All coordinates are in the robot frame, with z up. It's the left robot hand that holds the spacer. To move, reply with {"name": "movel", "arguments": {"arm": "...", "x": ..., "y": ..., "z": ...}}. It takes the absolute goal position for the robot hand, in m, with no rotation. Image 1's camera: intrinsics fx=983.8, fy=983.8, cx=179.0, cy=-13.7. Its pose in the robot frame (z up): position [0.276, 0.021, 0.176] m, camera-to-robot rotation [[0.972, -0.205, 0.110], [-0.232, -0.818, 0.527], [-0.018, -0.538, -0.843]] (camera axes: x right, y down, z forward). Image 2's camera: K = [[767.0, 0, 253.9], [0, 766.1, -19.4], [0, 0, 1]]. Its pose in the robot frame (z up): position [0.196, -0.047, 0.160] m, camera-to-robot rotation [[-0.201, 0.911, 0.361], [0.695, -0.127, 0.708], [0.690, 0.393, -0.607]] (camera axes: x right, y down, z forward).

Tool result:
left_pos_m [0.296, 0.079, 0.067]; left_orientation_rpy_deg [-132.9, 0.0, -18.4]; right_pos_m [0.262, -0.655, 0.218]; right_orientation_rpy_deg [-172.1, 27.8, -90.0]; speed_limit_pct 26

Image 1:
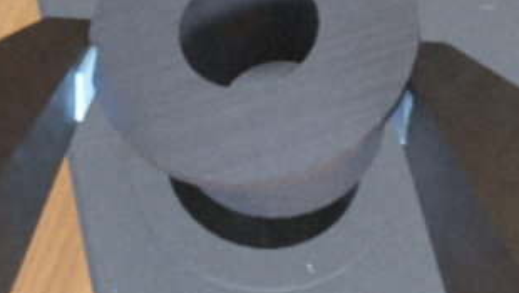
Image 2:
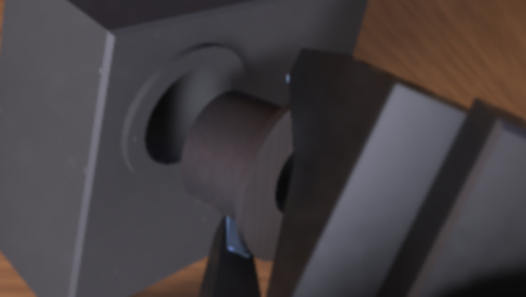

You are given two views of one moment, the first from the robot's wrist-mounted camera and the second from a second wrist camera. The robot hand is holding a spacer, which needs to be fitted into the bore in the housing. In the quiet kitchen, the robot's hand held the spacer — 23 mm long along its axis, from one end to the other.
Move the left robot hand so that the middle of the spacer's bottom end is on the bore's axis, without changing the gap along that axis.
{"name": "movel", "arguments": {"arm": "left", "x": 0.295, "y": 0.080, "z": 0.067}}
